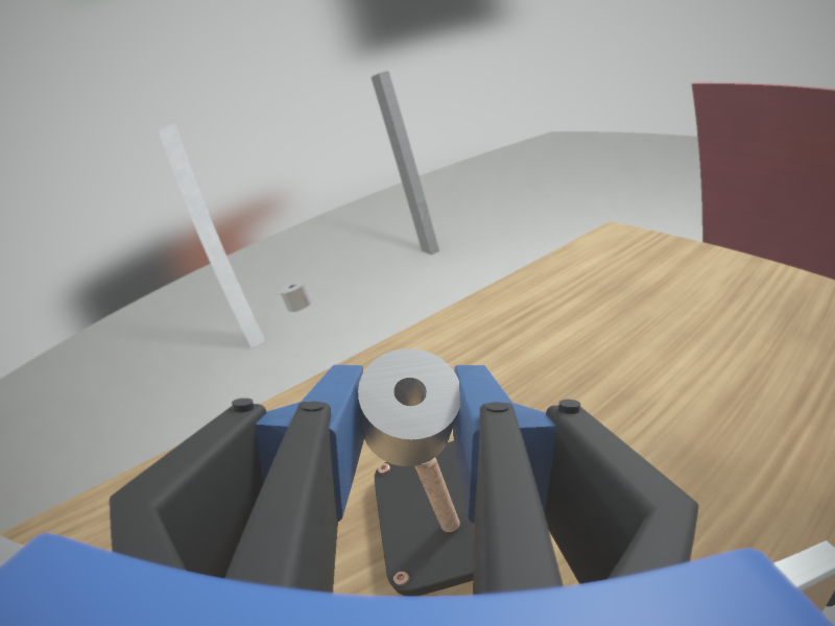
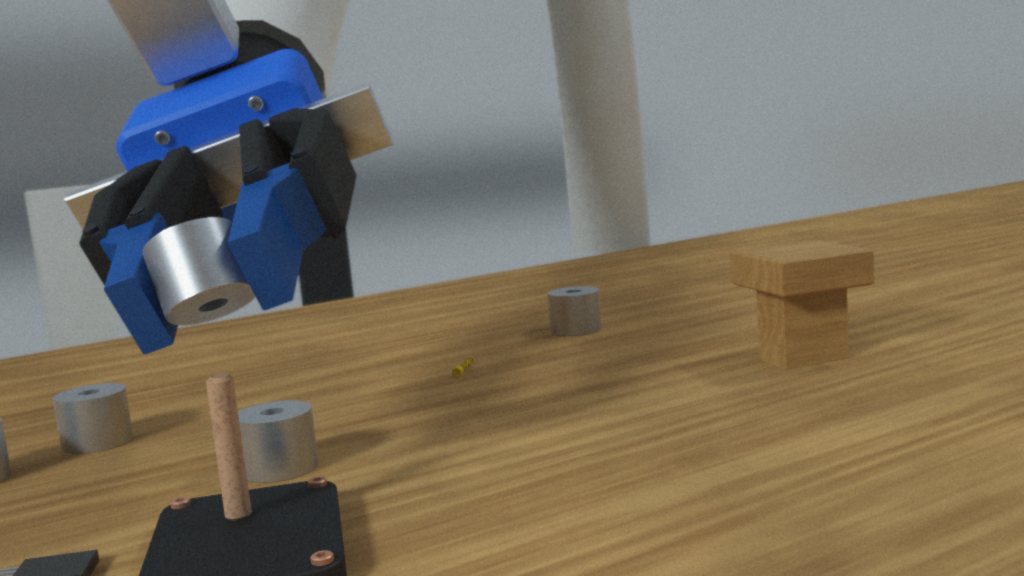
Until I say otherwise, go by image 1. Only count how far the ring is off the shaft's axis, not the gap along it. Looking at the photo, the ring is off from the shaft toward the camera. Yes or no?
Yes

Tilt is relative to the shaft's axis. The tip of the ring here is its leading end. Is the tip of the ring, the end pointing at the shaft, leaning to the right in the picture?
No

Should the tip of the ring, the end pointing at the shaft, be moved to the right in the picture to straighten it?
Yes

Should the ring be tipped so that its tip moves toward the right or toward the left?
Its tip should move toward the right.

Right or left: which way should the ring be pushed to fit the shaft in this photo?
It should be pushed to the right.

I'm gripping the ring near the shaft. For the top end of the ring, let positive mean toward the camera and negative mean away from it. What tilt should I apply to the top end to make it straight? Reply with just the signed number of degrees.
-28
